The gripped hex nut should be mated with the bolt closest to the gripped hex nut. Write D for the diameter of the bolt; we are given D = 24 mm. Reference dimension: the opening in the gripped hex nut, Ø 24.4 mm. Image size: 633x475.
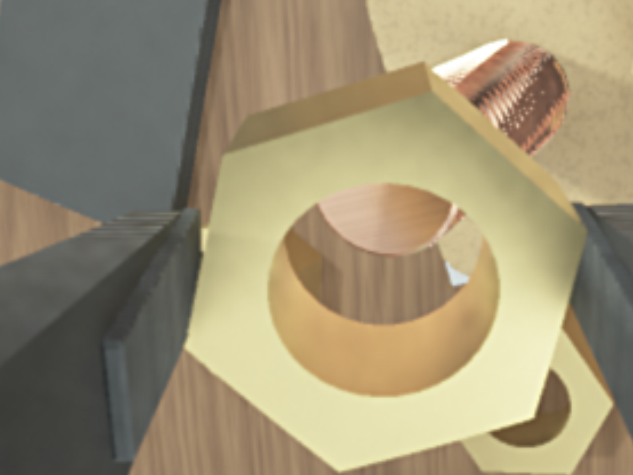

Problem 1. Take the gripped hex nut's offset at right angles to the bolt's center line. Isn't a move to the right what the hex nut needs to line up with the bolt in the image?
No
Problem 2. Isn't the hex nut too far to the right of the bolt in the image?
Yes
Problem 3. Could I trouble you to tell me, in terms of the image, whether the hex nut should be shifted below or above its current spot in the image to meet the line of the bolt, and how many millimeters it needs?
Above, 1.7 mm
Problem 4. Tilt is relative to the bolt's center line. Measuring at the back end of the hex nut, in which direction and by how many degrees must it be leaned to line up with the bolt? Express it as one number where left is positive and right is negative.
+21°
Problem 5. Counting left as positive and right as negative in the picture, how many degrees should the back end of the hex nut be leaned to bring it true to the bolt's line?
21°
